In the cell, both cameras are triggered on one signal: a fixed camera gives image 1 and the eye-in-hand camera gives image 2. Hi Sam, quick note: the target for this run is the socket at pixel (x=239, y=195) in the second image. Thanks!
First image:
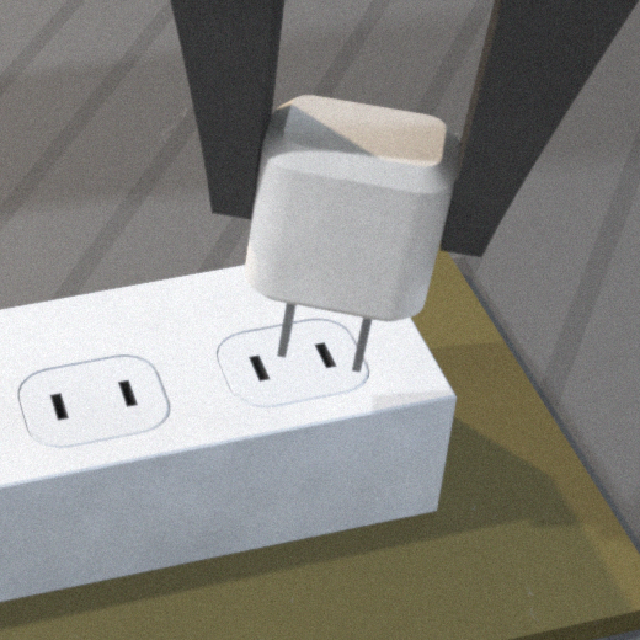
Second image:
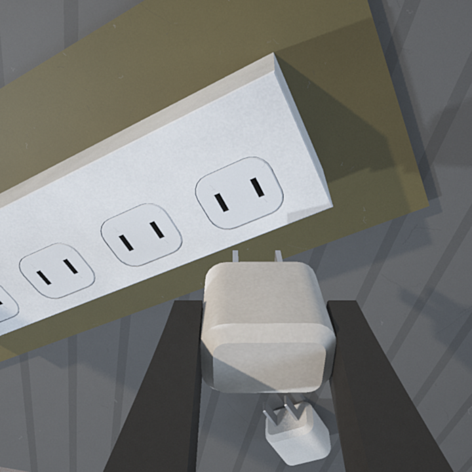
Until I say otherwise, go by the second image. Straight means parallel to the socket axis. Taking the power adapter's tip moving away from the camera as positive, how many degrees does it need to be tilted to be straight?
-3°
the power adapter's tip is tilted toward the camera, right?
no
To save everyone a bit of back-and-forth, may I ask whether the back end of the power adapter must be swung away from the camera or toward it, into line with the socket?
Away
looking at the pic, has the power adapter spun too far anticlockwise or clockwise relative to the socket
clockwise
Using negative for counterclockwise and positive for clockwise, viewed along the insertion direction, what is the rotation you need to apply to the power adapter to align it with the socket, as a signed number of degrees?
-27°
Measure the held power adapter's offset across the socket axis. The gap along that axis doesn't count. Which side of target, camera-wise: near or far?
Far.
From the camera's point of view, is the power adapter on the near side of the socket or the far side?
The far side.
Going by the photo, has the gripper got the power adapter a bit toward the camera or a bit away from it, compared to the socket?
A bit away from the camera, 13.3 mm.
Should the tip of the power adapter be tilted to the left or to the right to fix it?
The tip should be tilted to the right.
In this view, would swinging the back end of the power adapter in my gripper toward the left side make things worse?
No
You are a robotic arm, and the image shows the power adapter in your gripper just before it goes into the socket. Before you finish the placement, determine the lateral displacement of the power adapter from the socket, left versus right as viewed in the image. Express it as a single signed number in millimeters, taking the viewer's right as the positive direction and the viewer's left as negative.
+6.8 mm
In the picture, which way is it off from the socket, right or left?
right
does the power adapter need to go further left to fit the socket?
yes
